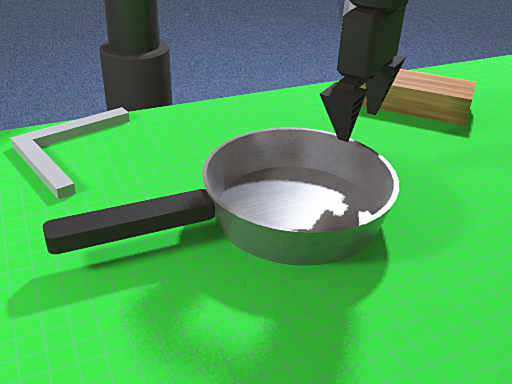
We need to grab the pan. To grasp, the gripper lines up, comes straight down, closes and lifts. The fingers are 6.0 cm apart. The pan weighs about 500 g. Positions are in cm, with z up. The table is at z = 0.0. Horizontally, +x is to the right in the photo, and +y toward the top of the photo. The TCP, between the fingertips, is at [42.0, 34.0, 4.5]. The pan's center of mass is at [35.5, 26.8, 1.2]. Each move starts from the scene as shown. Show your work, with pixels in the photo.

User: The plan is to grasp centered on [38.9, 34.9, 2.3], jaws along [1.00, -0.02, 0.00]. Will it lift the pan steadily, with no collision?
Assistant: Open fingertips: [288, 140] and [353, 143]
Their height above the table: 2.3 cm
Way in: a finger hits the pan at [289, 129].
Answer: No

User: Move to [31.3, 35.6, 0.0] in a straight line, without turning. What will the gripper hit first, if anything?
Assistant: Path of the gripper's tip: [358, 126] to [238, 157]
Height above the table: 4.5 cm to 0.0 cm
After 8.2 cm, a finger hits the pan at [251, 160].
Answer: The pan
